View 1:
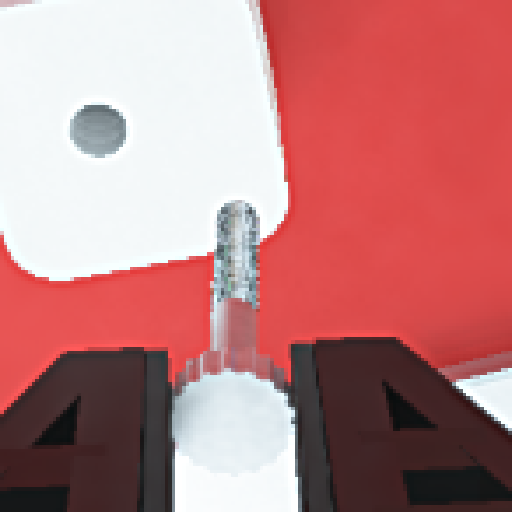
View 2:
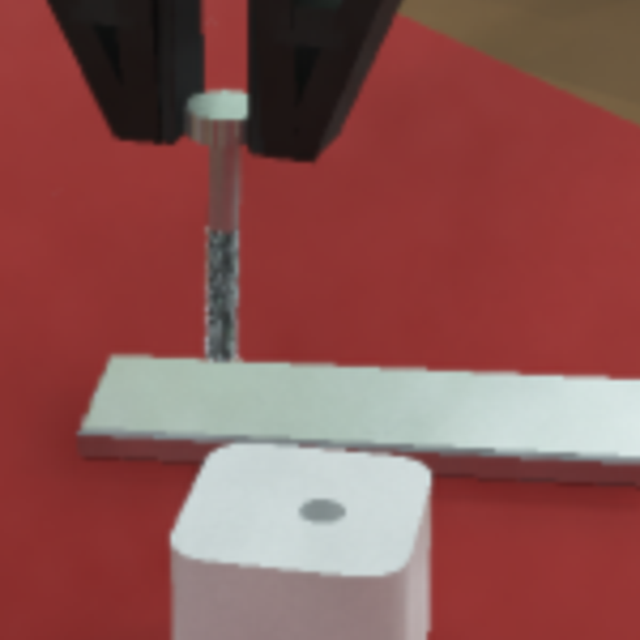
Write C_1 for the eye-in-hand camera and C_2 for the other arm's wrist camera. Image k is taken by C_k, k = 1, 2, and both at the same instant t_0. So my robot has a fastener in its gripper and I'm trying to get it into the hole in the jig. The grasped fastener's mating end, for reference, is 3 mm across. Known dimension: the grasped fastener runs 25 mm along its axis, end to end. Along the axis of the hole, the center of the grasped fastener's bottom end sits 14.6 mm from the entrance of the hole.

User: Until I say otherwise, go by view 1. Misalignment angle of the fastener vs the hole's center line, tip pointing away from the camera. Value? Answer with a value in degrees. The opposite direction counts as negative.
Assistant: 1
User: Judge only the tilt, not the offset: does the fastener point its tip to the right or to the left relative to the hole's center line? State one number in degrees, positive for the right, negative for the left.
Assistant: 3
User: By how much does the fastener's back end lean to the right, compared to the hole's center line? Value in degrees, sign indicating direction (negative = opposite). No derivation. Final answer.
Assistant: -3
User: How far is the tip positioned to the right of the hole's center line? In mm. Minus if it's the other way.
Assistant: 10.1
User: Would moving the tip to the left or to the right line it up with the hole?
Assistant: Left
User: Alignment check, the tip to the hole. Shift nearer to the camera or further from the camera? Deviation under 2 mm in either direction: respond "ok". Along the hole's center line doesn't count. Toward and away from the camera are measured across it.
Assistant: ok
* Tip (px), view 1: (237, 218)
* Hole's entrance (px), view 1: (98, 130)
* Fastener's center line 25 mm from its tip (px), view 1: (231, 421)
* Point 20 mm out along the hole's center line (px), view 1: (87, 261)
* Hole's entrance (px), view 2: (322, 511)
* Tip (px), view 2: (221, 356)
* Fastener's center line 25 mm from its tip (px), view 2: (225, 108)
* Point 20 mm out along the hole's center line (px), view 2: (322, 320)
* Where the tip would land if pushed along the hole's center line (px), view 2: (223, 492)
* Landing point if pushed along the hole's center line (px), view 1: (231, 126)
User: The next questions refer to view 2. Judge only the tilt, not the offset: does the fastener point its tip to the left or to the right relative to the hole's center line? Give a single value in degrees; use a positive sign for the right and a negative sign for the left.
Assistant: -2
